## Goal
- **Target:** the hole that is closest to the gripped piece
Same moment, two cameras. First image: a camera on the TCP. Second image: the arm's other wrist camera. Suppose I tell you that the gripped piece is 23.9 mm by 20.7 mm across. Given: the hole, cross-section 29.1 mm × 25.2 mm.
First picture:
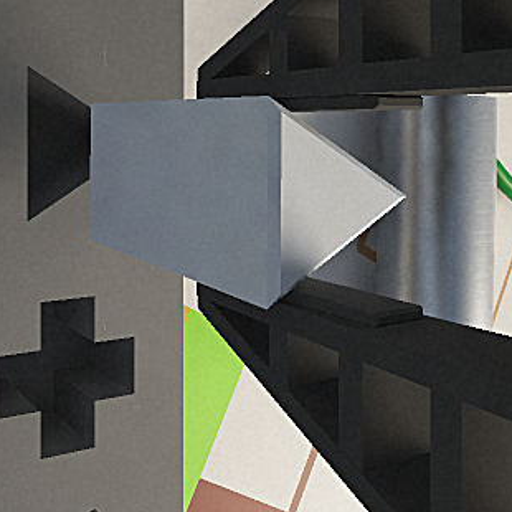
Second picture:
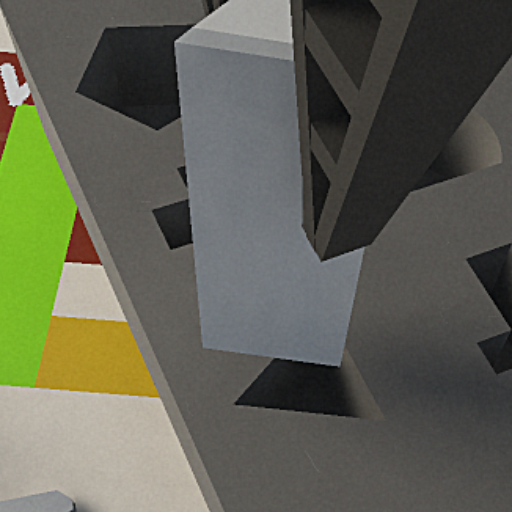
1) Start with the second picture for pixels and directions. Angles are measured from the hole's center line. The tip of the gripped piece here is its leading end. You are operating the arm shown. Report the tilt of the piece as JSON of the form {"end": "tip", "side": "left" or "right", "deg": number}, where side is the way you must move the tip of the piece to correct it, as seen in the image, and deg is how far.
{"end": "tip", "side": "right", "deg": 3}

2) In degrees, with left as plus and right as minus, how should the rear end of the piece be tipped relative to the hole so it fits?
+3°

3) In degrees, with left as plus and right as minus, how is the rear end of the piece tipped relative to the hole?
-3°

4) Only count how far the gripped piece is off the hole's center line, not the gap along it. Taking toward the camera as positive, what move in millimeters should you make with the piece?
2 mm

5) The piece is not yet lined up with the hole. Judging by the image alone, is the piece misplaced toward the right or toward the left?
Toward the left

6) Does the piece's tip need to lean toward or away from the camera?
It needs to lean away from the camera.

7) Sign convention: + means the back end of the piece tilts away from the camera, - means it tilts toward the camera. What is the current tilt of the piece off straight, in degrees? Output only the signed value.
+2

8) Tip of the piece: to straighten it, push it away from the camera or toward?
Away
